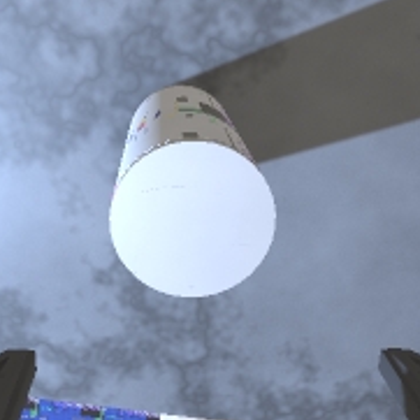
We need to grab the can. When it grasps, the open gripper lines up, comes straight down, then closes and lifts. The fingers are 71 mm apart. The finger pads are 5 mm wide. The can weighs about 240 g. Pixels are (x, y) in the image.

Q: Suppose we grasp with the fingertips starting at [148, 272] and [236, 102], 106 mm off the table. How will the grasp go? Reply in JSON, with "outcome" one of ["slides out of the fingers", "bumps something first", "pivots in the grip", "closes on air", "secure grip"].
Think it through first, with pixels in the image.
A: Way in: clear.
The fingers overlap it by 28 mm from their tips.
Width at the pads: 52 mm
Once gripped, the pads press on it head-on.
Weight: about 240 g
Center of mass: [184, 168], 1 mm horizontally from the middle of where it's gripped
The pads can hold that.
Answer: {"outcome": "secure grip"}
